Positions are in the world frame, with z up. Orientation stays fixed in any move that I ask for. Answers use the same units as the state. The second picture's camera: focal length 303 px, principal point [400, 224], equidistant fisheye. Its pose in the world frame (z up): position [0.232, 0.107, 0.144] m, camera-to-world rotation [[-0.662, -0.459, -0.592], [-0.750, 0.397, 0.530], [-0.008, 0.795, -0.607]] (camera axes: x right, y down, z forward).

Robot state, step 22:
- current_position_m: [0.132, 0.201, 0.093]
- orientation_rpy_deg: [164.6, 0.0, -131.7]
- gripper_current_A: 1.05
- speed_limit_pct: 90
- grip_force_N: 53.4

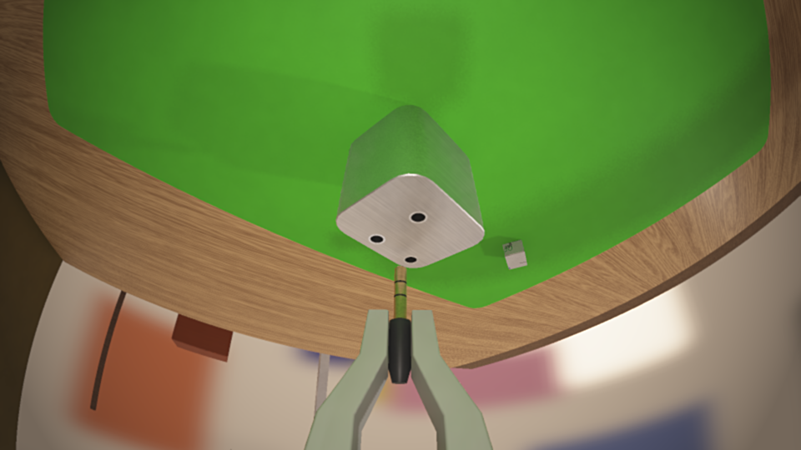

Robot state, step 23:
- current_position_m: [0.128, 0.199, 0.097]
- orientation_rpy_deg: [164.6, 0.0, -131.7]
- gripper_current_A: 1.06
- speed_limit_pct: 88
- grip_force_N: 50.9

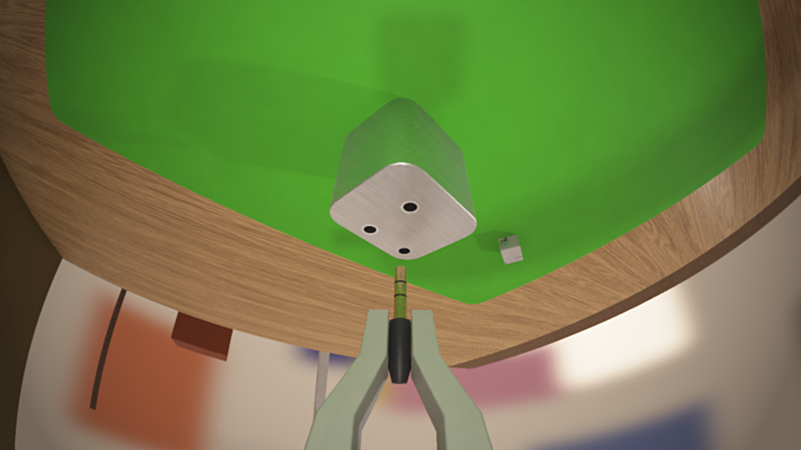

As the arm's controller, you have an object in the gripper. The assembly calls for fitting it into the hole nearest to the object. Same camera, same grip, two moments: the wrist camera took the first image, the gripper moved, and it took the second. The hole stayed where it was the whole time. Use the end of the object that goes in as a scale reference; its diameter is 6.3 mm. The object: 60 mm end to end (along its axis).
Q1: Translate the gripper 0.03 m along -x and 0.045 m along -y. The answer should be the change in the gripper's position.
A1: [-0.030, -0.045, 0.000]

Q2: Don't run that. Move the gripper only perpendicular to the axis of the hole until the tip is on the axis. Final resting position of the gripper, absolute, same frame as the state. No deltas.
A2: [0.125, 0.199, 0.097]

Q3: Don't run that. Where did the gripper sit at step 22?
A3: [0.132, 0.201, 0.093]
